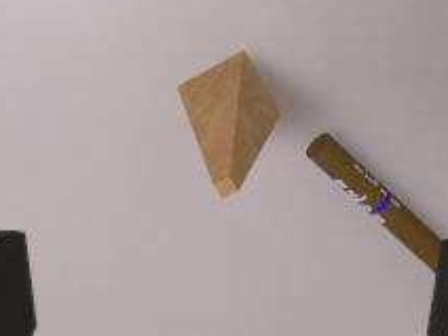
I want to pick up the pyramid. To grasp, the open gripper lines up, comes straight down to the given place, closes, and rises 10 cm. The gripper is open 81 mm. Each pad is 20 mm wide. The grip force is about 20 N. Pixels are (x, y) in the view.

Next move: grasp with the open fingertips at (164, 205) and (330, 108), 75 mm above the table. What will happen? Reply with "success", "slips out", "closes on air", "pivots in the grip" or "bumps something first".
success
